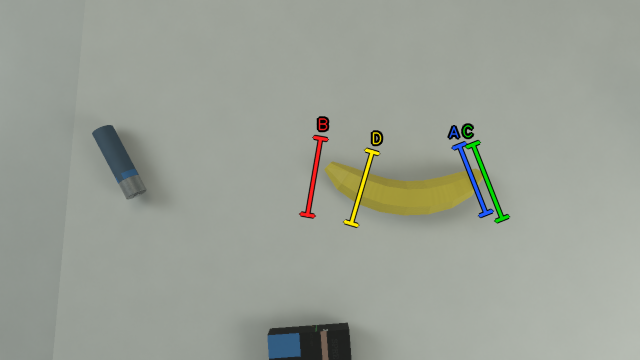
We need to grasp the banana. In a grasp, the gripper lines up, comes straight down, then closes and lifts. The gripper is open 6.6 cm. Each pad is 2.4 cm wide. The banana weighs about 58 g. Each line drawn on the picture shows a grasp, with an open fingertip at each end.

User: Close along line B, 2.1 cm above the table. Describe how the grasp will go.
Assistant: The fingers miss it, and close on air.
